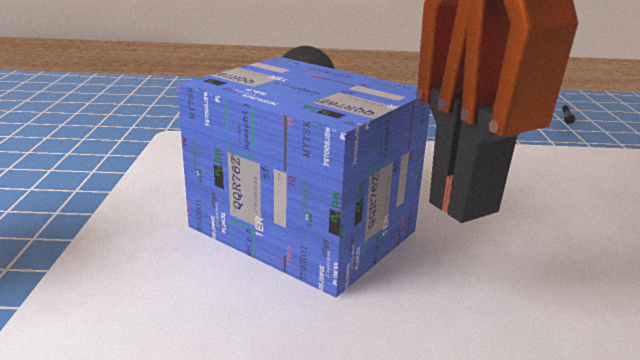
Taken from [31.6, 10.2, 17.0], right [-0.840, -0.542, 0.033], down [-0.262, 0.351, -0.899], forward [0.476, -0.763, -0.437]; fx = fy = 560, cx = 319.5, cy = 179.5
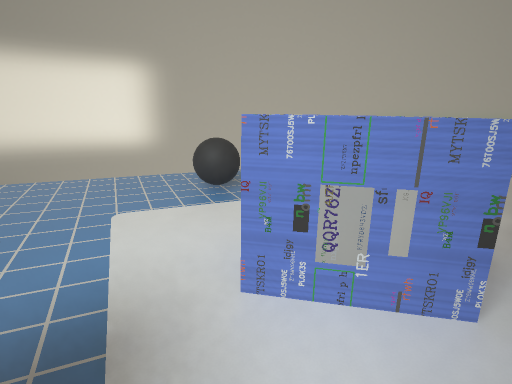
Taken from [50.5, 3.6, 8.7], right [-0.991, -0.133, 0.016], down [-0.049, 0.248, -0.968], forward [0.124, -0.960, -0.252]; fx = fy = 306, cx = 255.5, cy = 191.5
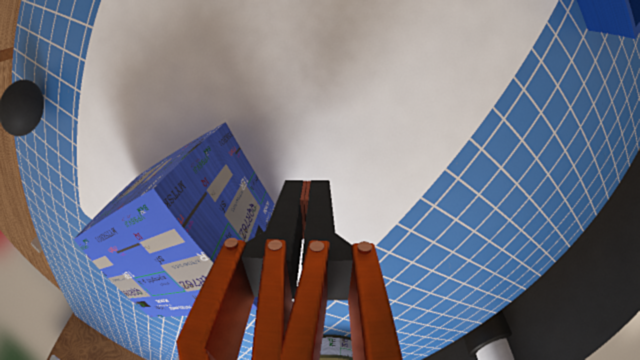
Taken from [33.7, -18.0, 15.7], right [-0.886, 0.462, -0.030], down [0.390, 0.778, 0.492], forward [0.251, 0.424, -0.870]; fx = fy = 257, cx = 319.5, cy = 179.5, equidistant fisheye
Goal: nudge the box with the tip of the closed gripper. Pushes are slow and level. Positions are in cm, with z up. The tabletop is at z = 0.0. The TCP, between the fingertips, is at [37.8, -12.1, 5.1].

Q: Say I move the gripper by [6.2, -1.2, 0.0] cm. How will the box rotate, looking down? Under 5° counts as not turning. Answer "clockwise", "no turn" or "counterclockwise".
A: no turn

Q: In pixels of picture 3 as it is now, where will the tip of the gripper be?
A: [205, 223]

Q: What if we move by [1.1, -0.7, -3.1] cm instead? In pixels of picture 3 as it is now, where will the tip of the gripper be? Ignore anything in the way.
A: [290, 168]

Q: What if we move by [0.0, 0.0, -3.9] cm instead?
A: [312, 165]

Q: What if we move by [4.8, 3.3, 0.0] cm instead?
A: [266, 266]

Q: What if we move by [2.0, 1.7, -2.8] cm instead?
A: [296, 206]

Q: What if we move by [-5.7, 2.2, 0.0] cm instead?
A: [427, 189]

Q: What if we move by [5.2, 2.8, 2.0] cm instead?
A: [251, 286]
